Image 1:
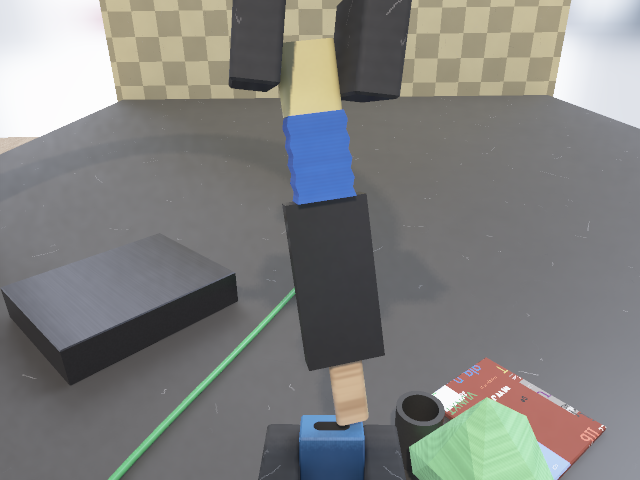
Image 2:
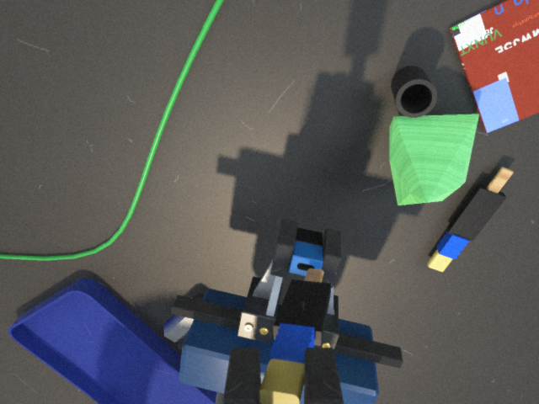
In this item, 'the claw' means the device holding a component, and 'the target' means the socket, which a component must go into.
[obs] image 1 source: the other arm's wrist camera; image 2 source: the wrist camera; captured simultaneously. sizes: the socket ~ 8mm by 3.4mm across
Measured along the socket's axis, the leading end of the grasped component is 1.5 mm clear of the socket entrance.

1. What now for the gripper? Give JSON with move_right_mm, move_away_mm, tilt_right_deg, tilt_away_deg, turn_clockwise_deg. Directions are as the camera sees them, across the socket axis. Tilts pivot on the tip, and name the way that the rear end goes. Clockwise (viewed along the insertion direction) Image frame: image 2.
{"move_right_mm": -4.5, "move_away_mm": -1.0, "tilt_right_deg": 7, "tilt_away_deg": 2, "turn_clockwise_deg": 12}
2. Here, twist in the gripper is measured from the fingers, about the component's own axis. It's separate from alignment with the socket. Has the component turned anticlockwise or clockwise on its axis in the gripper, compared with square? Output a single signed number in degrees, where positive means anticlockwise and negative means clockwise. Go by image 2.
0
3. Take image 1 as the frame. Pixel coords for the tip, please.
(352, 420)
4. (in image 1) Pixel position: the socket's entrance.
(331, 425)
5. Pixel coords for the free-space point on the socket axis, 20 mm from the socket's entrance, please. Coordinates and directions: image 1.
(331, 340)
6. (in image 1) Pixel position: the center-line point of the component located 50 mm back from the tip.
(322, 191)
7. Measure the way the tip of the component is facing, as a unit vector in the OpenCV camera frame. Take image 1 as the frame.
[0.13, 0.97, 0.19]
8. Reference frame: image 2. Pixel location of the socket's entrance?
(305, 267)
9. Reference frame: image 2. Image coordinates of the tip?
(315, 271)
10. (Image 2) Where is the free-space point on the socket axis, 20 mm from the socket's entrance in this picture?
(304, 291)
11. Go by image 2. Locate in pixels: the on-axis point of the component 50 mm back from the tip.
(296, 338)
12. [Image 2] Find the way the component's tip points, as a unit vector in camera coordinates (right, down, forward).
[0.23, -0.28, 0.93]
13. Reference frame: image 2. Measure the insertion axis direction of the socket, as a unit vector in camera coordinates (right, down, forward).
[0.12, -0.33, 0.94]
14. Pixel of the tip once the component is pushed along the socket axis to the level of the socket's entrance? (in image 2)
(315, 270)
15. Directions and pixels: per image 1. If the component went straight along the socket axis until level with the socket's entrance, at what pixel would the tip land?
(352, 426)
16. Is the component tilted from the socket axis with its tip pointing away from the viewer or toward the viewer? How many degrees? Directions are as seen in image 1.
Toward, 1 degree
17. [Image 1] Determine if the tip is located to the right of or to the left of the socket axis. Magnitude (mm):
Right, 5 mm
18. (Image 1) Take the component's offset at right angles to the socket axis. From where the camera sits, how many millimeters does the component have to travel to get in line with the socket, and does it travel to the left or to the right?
5 mm, to the left
